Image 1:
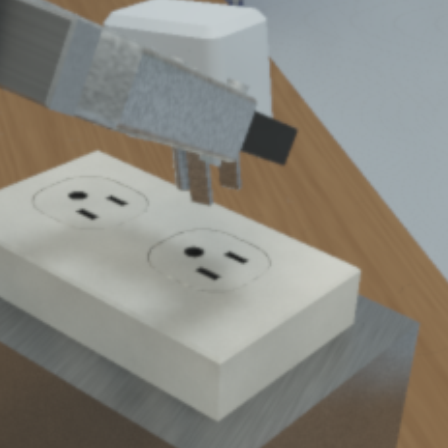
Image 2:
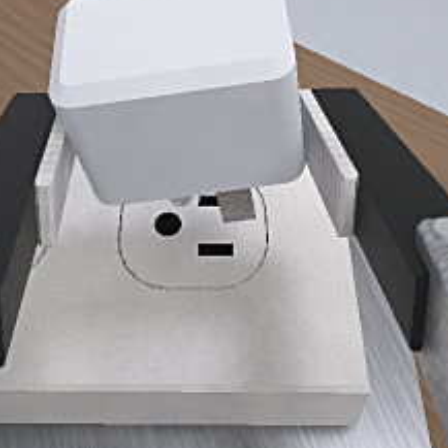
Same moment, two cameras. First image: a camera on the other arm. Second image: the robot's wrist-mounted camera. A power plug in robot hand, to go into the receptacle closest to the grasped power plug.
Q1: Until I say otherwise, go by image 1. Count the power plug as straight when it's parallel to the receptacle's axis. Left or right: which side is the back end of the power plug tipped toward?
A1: Left

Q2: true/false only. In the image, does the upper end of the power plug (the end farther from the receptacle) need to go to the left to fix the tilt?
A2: false

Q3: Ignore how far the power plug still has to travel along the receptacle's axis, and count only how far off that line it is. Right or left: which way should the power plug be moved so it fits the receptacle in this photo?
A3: right

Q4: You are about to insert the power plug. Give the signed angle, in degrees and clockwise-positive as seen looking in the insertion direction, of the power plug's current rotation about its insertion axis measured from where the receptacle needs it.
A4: -3.4°

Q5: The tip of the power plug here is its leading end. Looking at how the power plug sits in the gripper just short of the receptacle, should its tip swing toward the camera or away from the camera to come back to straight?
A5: Its tip should swing 5.4° away from the camera.

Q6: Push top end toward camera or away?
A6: toward

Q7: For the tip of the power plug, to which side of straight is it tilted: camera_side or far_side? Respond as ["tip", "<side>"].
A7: ["tip", "camera_side"]

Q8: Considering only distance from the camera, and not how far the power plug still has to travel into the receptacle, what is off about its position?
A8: It is too close to the camera
